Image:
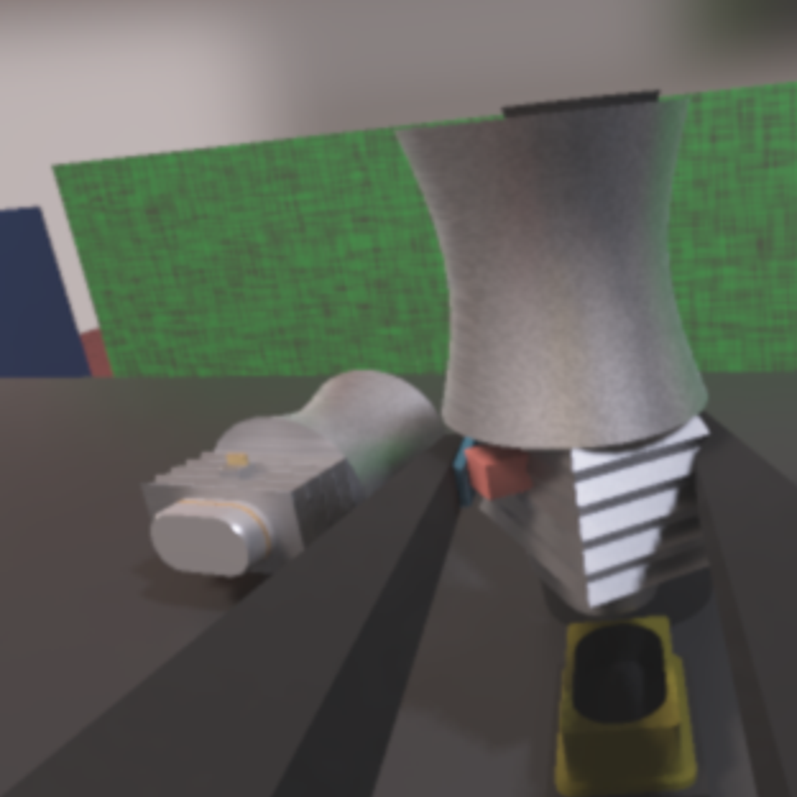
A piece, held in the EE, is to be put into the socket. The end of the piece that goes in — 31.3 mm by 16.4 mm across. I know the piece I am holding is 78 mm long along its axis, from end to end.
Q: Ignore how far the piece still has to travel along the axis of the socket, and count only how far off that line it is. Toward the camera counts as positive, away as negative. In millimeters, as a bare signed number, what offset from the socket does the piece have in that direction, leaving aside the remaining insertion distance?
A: -5
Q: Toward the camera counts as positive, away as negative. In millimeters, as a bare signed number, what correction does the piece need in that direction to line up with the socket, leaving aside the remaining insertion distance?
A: 5
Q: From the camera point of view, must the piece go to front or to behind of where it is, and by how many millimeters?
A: To front, 5 mm
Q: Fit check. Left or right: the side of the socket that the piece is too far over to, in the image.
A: Left
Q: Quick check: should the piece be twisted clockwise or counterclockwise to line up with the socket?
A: clockwise
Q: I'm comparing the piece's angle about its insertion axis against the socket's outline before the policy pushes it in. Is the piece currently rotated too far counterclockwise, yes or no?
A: Yes.
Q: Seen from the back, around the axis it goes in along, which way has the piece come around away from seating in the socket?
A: Counterclockwise
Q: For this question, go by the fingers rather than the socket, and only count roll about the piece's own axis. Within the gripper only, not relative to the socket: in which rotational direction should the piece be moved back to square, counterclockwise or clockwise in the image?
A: Clockwise
